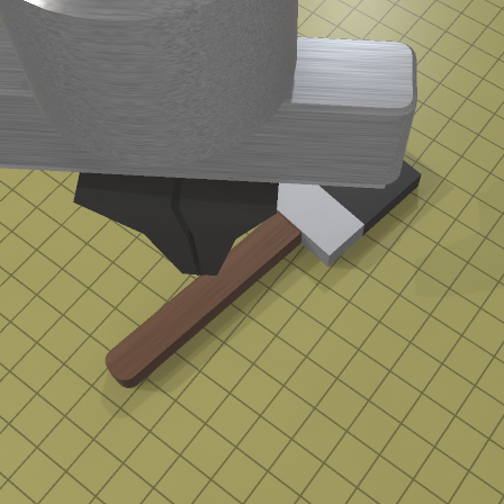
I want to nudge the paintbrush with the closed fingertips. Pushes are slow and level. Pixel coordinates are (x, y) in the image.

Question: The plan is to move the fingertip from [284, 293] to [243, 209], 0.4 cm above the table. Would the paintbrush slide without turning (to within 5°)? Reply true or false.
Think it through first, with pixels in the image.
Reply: In the image, it goes mostly up.
The center of mass is at [290, 226].
The push's line passes left of the center of mass.
Pushing up, left of the center of mass, turns it clockwise.
Answer: false
